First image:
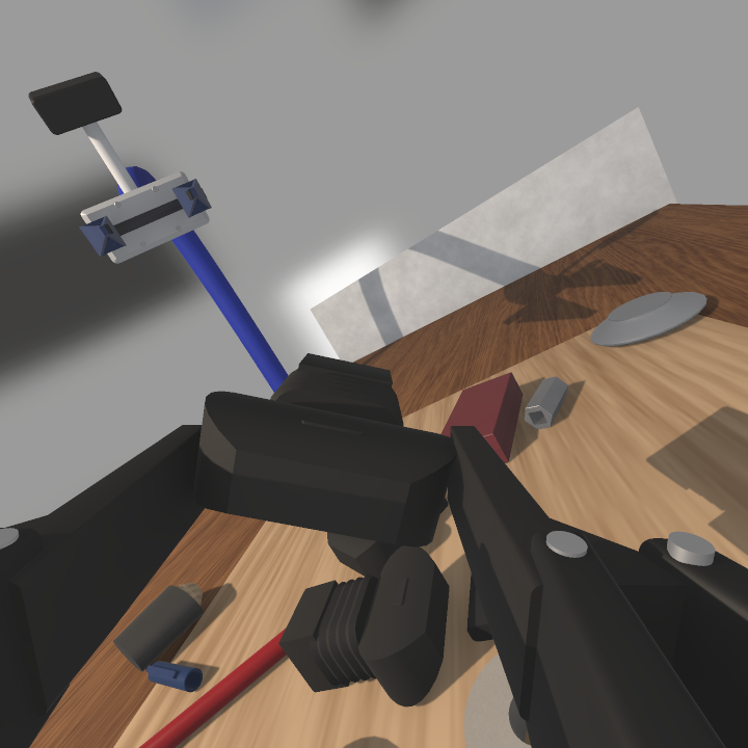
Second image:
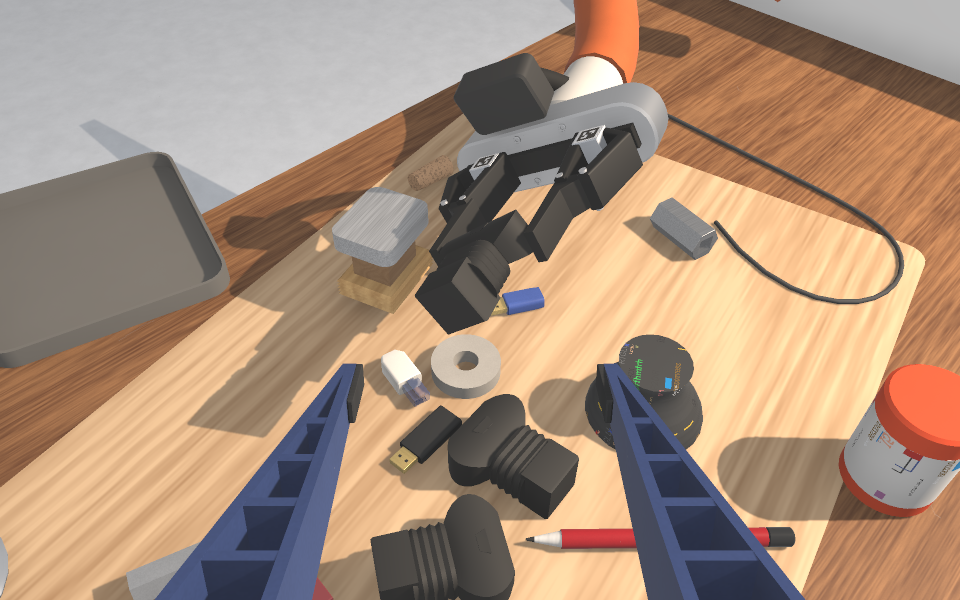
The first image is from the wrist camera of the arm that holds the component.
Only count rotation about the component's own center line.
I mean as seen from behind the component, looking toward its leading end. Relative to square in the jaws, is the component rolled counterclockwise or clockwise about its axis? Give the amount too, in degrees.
12° clockwise

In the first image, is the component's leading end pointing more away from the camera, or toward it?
away

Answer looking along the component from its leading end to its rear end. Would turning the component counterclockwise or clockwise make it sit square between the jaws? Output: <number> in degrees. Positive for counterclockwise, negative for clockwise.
-12
